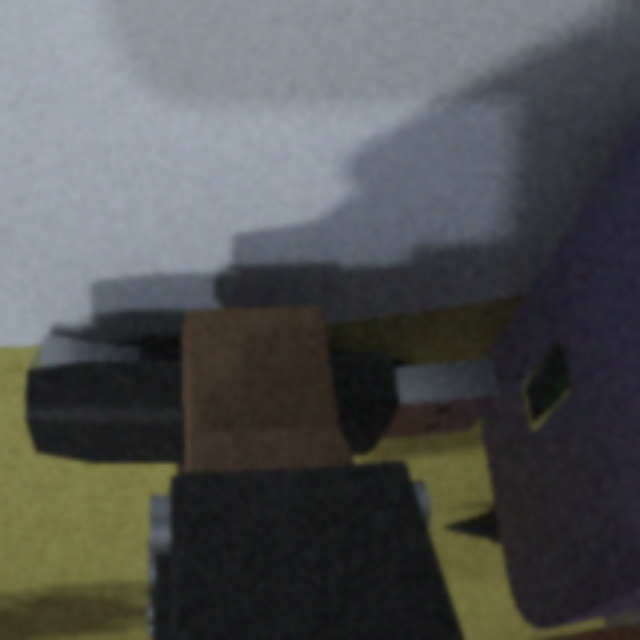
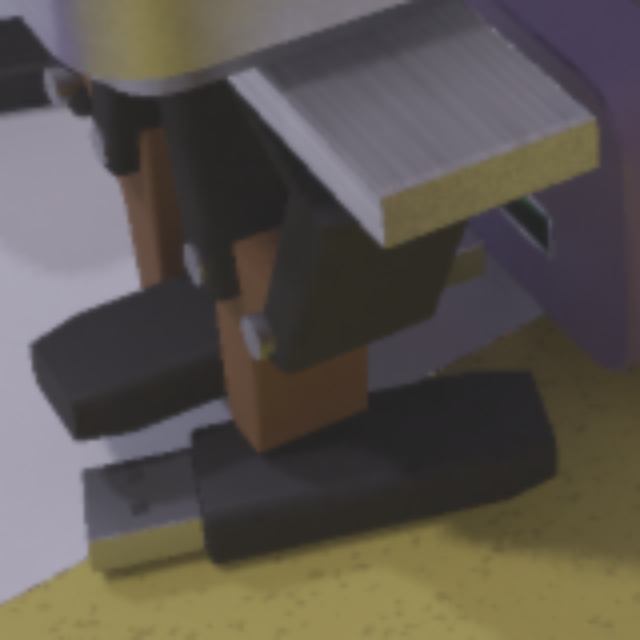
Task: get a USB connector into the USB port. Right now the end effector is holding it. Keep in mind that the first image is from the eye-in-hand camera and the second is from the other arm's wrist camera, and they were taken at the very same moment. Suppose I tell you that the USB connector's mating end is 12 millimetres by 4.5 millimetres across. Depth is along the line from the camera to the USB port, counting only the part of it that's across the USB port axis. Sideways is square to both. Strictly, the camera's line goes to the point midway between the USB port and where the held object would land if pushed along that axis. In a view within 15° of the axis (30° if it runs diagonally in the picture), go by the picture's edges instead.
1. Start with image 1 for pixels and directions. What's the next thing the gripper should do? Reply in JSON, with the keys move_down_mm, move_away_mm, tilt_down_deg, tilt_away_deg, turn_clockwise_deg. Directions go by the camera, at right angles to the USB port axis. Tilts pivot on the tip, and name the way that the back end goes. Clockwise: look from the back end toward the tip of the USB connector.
{"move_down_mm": 0.0, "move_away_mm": 0.1, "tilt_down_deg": 0, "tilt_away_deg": 0, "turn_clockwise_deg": 0}
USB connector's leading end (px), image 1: [482, 395]
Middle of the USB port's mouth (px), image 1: [547, 386]
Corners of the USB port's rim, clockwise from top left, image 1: [561, 344], [571, 384], [533, 425], [525, 387]
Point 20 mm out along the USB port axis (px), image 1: [382, 405]
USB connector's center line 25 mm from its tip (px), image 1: [264, 412]
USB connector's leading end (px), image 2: [462, 233]
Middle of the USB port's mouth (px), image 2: [524, 211]
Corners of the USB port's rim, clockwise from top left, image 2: [497, 169], [549, 218], [550, 254], [499, 204]
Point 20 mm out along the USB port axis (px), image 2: [374, 268]
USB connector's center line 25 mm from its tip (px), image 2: [268, 308]
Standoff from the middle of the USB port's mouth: 8 mm
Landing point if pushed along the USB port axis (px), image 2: [523, 210]
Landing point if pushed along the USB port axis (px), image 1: [547, 386]
